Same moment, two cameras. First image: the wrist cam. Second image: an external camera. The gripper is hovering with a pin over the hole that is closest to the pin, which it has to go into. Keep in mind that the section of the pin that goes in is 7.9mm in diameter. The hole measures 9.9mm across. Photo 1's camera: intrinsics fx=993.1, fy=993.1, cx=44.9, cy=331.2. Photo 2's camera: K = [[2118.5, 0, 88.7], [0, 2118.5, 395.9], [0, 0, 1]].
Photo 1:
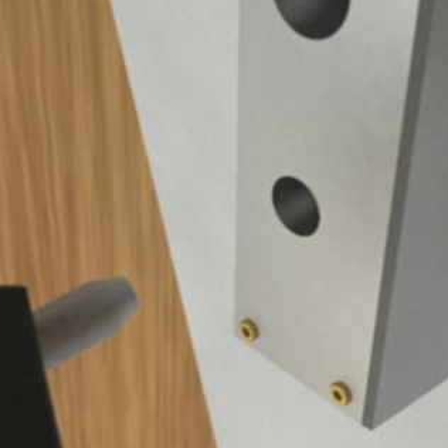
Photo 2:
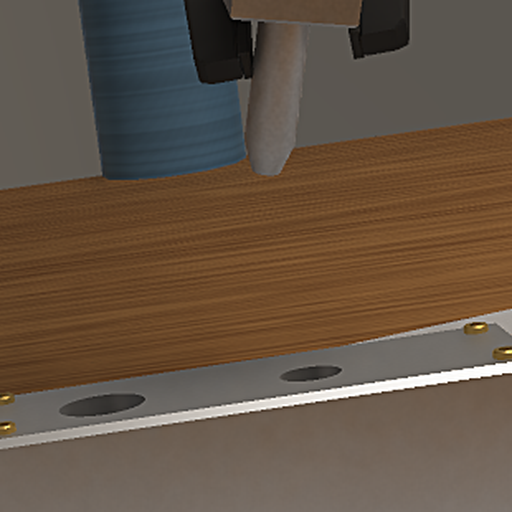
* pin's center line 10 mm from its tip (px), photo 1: (65, 327)
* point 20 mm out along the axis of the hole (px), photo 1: (192, 262)
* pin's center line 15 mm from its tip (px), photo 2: (277, 77)
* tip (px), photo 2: (265, 171)
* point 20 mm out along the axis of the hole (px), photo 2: (295, 249)
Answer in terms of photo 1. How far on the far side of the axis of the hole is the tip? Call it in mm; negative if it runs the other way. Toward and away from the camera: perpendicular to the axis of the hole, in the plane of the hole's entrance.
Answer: -3.4
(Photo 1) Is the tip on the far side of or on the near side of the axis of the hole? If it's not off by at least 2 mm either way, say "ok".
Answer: near side
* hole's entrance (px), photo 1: (295, 206)
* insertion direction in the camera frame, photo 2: [0.14, 0.97, 0.22]
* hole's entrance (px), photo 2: (310, 373)
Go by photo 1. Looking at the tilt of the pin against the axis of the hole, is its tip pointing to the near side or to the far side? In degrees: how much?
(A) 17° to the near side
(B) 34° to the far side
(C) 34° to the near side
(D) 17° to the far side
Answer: A
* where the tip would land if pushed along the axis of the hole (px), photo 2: (291, 373)
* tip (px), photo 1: (130, 291)
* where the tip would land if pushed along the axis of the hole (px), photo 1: (306, 196)
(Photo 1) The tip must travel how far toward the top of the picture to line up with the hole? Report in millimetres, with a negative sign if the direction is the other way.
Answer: -0.5
